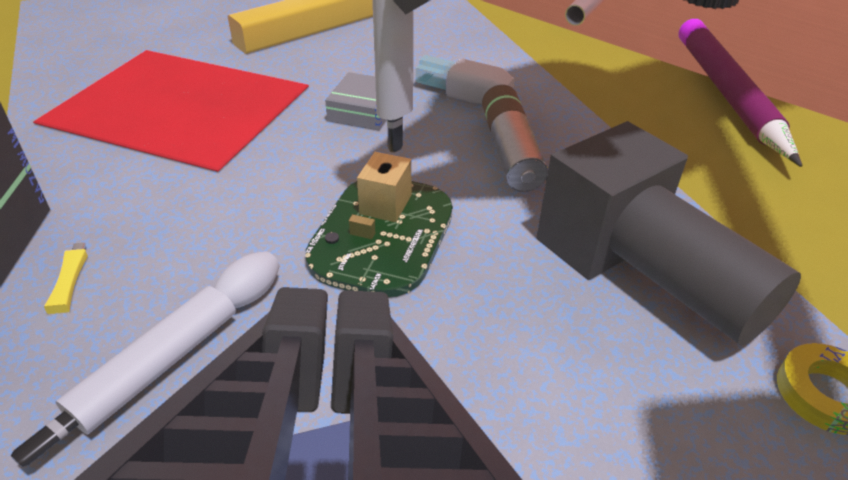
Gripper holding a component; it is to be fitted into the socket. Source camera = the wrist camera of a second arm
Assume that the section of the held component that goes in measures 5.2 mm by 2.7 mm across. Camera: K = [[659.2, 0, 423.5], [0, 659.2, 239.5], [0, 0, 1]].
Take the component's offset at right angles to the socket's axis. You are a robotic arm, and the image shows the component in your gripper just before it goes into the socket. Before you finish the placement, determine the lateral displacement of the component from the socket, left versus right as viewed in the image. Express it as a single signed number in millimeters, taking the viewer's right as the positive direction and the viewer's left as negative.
+3 mm

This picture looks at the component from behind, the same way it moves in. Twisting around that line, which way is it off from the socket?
Clockwise.

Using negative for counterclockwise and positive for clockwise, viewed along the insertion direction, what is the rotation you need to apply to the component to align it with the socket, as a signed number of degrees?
-29°

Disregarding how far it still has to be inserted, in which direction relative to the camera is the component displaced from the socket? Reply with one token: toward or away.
toward

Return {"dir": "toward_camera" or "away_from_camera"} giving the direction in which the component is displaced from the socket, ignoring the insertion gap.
{"dir": "toward_camera"}
